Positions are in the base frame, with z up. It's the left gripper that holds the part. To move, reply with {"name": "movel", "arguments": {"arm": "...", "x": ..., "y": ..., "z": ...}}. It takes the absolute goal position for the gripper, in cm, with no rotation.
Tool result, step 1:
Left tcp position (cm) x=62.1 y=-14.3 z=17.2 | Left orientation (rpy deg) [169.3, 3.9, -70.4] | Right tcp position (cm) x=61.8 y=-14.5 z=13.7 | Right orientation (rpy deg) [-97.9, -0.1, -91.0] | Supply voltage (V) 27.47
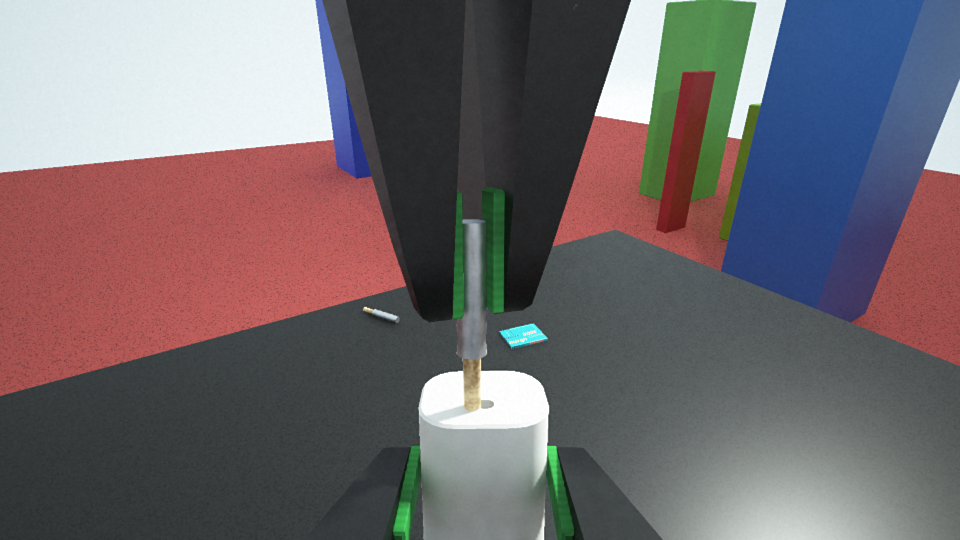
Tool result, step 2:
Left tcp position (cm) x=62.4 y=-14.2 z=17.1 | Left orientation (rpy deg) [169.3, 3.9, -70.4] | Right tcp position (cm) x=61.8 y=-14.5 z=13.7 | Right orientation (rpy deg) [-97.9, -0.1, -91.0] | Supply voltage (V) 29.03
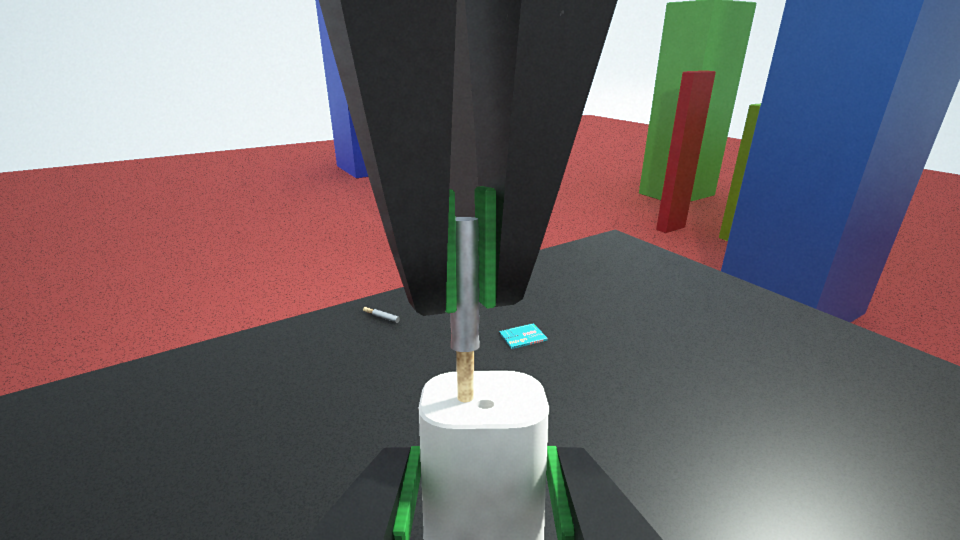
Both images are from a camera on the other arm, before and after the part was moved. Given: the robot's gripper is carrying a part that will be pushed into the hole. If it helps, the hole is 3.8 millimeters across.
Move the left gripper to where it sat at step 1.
{"name": "movel", "arguments": {"arm": "left", "x": 62.1, "y": -14.3, "z": 17.2}}
